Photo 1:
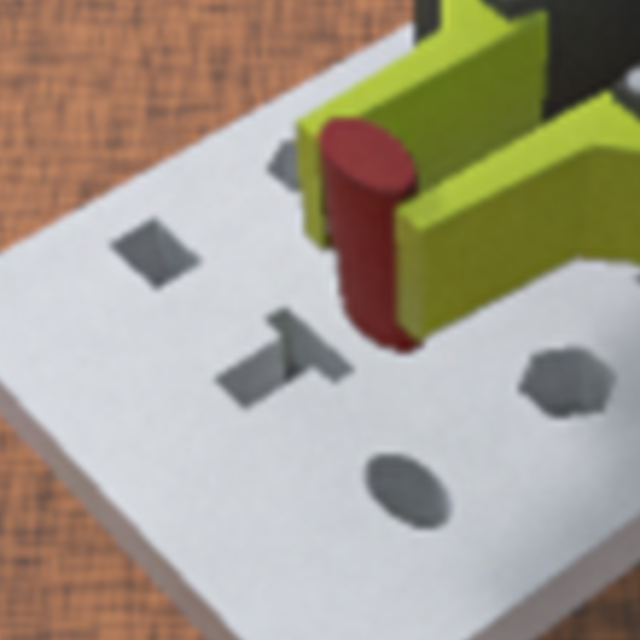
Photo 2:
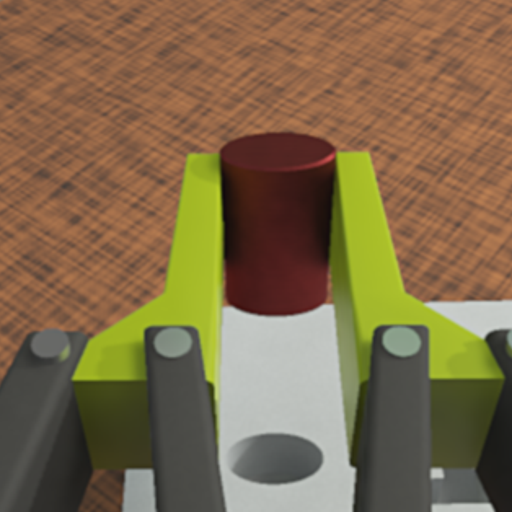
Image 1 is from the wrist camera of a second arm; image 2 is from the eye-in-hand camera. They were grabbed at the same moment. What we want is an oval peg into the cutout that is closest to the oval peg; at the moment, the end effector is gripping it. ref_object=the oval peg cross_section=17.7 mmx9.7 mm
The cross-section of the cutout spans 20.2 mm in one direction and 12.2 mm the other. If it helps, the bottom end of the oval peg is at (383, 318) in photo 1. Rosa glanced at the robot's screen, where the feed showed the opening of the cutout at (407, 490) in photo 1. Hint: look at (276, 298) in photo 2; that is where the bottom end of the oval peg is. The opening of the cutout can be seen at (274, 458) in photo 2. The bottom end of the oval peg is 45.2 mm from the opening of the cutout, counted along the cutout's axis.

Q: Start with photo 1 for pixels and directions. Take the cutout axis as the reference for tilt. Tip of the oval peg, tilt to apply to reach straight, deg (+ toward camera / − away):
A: 1.8°
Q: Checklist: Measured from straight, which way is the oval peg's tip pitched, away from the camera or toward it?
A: The tip is pitched 1.8° away from the camera.
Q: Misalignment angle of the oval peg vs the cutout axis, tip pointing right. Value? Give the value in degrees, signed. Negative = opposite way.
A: 1.9
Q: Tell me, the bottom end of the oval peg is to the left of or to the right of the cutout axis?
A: Left
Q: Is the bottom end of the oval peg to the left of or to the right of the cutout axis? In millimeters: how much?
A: Left, 2.8 mm
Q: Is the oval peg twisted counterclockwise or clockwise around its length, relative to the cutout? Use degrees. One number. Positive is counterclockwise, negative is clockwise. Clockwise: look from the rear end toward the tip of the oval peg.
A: -1.2
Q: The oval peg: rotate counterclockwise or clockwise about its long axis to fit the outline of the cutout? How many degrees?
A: Counterclockwise, 1.2°
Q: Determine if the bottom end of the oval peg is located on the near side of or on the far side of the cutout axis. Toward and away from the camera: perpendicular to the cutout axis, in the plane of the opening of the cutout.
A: Near side
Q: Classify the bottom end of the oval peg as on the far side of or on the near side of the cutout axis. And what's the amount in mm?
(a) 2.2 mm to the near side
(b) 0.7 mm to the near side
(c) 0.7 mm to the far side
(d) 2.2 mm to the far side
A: a
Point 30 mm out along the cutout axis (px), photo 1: (403, 374)
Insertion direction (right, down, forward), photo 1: [0.02, 0.50, 0.87]
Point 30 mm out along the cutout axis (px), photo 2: (276, 368)
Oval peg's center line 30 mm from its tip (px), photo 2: (277, 160)
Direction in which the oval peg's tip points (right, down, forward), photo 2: [0.03, 0.75, 0.66]
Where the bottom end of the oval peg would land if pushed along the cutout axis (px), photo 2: (273, 443)
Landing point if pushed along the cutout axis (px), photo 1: (392, 501)
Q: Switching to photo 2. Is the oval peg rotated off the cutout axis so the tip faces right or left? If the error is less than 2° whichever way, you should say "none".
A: none
